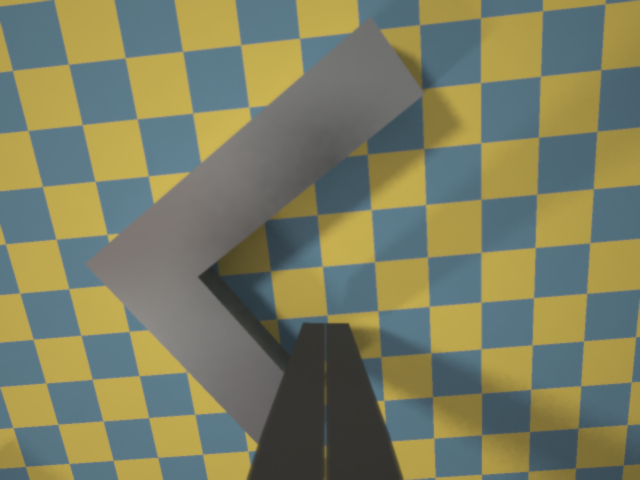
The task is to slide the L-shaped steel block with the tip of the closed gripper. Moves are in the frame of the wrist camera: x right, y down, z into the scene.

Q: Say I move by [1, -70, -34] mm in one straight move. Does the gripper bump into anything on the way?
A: No.
